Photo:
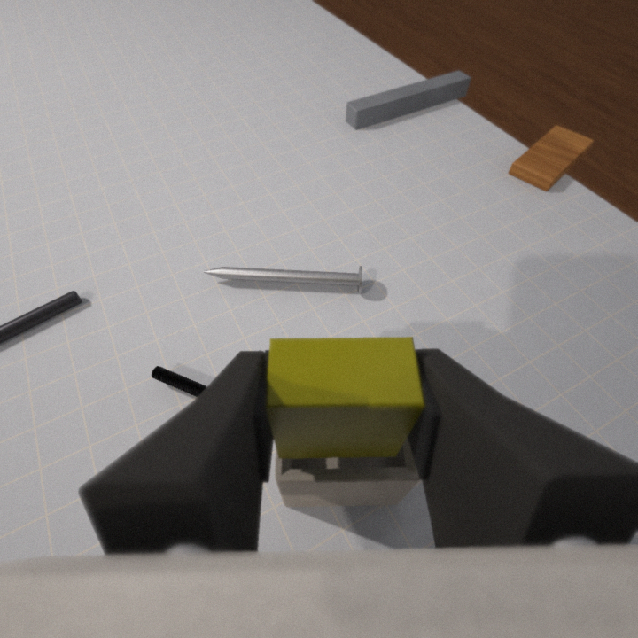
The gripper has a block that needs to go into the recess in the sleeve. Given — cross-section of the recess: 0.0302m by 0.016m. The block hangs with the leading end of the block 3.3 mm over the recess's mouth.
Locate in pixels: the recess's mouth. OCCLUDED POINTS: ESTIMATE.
(346, 435)
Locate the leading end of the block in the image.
(336, 429)
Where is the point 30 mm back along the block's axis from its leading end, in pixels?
(342, 376)
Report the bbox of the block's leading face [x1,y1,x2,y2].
[279, 401, 395, 459]
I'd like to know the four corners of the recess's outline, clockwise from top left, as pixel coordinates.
(290, 407), (398, 406), (407, 465), (289, 467)
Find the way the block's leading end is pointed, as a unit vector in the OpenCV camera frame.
[-0.01, 0.57, 0.82]
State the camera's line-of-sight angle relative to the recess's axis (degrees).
19°
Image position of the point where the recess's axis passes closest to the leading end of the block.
(347, 431)
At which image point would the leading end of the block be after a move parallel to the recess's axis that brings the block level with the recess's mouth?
(335, 433)
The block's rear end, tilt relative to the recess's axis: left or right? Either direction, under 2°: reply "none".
none
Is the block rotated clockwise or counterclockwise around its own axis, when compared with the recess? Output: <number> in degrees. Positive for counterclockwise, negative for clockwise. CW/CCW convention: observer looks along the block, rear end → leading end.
0
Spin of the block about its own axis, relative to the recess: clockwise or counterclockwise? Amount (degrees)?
0°
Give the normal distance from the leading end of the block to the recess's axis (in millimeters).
3.0 mm
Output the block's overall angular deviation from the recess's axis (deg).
0°
